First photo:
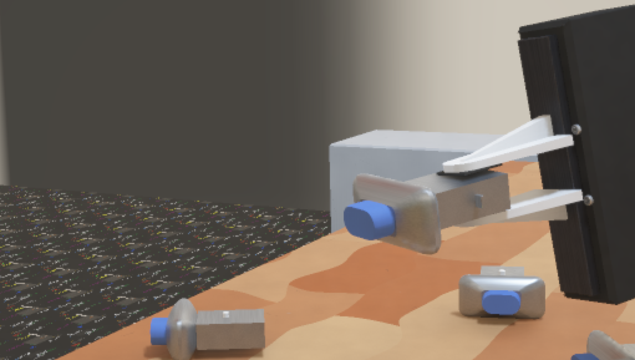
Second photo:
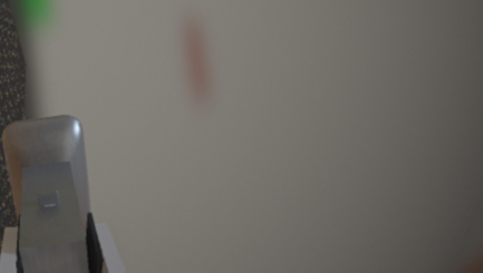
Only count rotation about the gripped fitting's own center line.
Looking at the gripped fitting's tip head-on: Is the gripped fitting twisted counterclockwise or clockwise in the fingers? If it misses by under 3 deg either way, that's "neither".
clockwise
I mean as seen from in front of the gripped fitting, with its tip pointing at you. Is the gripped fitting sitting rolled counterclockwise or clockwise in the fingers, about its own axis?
clockwise
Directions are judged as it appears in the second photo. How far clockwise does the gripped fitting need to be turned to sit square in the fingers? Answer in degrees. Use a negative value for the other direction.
7
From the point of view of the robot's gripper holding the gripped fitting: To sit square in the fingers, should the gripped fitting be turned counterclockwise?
no
